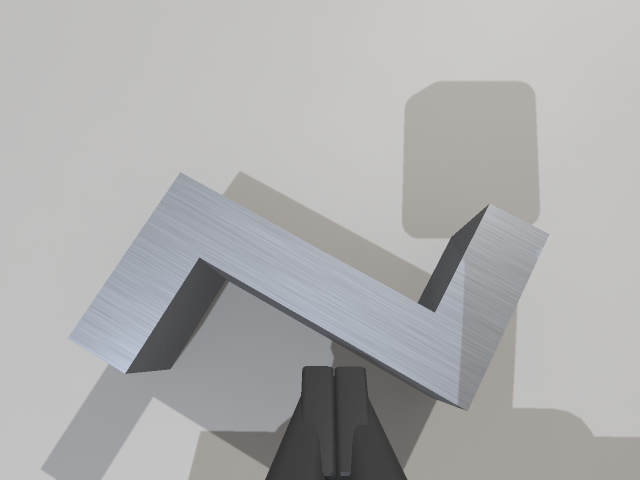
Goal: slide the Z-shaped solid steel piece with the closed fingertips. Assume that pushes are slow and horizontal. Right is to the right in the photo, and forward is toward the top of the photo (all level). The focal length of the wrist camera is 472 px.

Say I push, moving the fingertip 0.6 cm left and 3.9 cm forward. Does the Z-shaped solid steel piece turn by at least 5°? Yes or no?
Yes

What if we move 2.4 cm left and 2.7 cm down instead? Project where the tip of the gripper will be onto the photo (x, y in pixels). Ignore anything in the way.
[243, 373]

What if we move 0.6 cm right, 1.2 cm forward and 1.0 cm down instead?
[355, 324]

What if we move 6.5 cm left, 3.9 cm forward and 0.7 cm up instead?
[48, 202]

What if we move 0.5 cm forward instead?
[333, 356]

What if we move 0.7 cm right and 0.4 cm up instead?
[365, 378]
